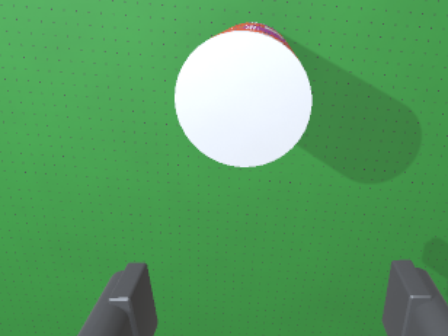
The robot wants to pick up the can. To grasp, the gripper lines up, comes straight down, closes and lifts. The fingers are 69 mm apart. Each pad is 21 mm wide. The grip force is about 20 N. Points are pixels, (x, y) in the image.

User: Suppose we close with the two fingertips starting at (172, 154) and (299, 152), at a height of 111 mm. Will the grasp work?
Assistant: No.
